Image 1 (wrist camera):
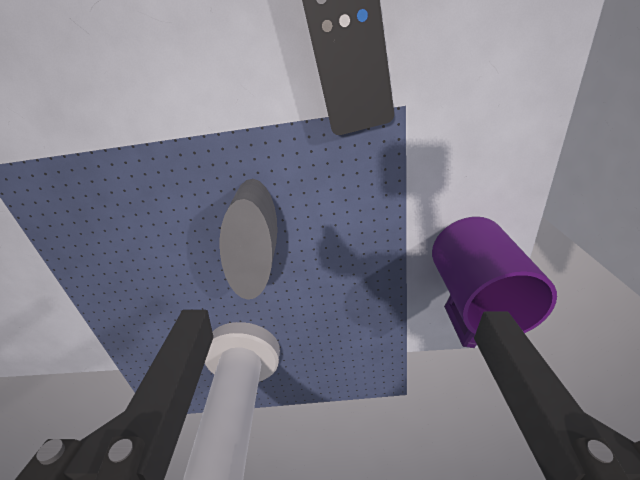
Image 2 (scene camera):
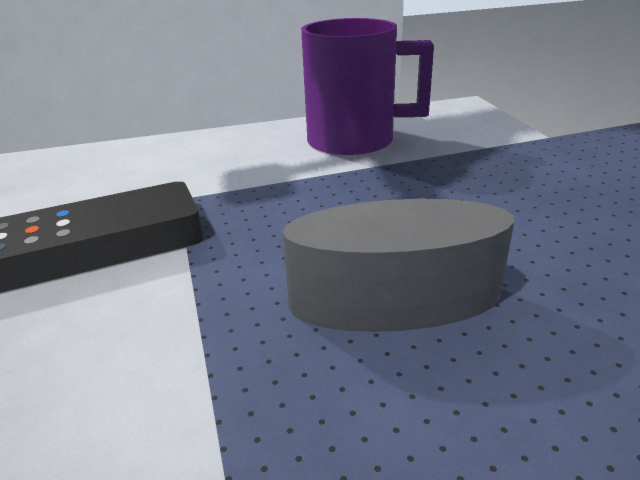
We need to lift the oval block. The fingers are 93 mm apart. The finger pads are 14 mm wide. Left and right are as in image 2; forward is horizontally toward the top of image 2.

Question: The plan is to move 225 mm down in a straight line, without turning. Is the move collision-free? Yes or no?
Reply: No
